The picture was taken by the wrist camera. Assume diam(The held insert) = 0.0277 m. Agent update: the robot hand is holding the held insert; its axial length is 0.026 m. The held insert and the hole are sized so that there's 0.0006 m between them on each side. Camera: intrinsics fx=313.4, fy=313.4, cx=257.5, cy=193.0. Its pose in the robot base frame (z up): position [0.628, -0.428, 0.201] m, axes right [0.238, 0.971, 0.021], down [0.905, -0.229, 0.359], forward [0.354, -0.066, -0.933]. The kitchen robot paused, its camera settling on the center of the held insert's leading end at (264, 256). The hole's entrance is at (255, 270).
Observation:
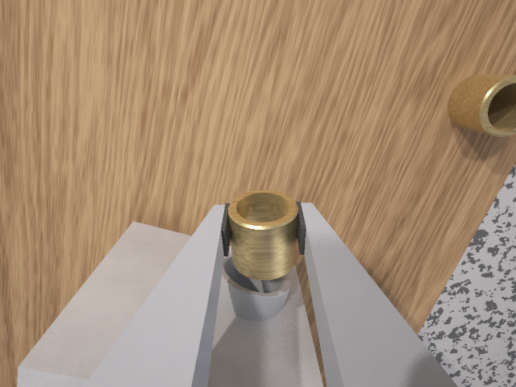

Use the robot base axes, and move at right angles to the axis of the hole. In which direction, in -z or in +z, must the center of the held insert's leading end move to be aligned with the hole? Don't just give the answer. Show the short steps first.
Move right ≈ -1.8 mm, along [0.50, 0.84, 0.21]
Move away from the camera ≈ 7.9 mm, along [0.11, 0.18, -0.98]
z: -1.8 × 0.21 + 7.9 × -0.98 = -8.1 mm
=> -z

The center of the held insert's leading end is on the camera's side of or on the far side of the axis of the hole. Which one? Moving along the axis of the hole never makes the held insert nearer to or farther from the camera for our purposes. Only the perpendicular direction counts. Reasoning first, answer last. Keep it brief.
Leading end at (264, 256), hole at (255, 270)
Gap along the axis ≈ 13.2 mm
Pushed straight in, it lands at (255, 280)
Its miss has a component of 9.8 px towards the camera
Scale that way ≈ 1.24 px/mm
Offset = 9.8 / 1.24 = 7.9 mm
=> Camera's side

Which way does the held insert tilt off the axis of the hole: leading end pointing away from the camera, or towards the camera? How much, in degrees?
Away, 14 degrees

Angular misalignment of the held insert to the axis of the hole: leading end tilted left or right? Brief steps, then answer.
Leading end at (264, 256)
20 mm back along its center line: (263, 219)
If it were straight, that would be at (278, 216)
The difference has a component of 13.3 px left
At about 2.45 px/mm, that's 13.3 / 2.45 = 5.4 mm
Its rear end leans asin(5.4 / 20) = 16° that way, so its leading end points right
=> Right

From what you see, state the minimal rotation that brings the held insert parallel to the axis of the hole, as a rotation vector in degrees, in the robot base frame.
[-5, -8, -19]

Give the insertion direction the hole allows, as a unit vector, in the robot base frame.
[0.86, -0.51, 0.00]
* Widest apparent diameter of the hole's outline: 61 px
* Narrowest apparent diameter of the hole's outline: 34 px
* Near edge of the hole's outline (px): (248, 287)
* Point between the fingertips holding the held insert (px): (263, 214)
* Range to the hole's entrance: 15.3 cm
